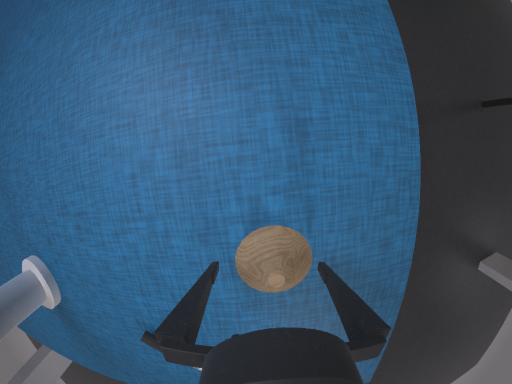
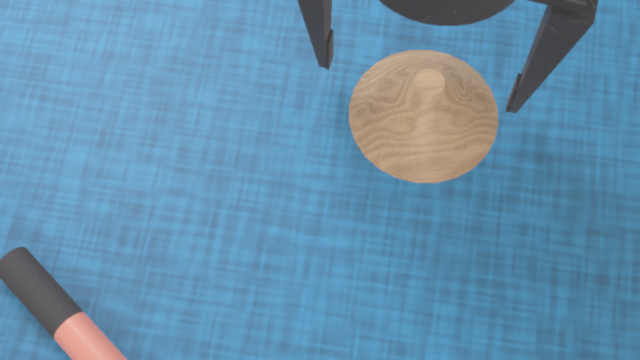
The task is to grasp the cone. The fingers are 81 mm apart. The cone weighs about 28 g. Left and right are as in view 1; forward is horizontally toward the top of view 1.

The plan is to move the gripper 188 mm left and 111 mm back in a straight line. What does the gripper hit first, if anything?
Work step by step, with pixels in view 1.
Path of the gripper's tip: (269, 266) to (113, 327)
Height above the table: 18 mm to 18 mm
After 21 mm, a finger hits the cone at (296, 274).
Answer: The cone
